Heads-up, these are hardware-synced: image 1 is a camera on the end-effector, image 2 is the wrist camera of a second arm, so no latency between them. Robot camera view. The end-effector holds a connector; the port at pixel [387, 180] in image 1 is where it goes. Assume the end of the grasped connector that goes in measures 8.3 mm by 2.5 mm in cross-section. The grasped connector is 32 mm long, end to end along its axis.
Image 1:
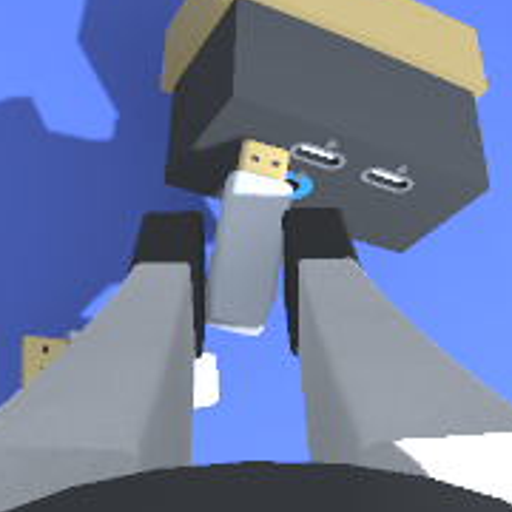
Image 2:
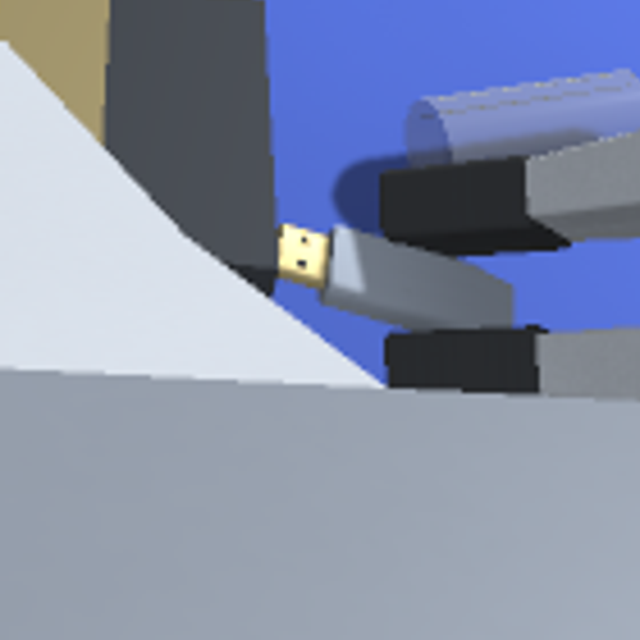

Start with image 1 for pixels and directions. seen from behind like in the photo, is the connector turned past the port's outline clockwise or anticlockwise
anticlockwise
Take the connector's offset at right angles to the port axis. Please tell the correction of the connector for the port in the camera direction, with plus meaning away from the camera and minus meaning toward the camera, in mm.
+13.3 mm
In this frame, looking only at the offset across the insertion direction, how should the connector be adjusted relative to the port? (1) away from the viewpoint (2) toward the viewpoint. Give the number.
1
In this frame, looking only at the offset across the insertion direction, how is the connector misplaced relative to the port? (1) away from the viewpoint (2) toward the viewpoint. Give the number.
2
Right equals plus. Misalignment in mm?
-21.2 mm
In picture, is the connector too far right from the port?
No
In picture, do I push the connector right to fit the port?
Yes
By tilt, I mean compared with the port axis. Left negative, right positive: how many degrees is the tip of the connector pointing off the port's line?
9°
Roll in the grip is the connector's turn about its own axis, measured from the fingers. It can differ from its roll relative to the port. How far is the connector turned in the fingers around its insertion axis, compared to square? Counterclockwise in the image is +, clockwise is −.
-15°
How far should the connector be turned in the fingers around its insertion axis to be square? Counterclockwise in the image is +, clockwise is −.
15°
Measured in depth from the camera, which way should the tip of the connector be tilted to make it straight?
Away from the camera
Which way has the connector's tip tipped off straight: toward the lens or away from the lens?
Toward the lens, by 6°.
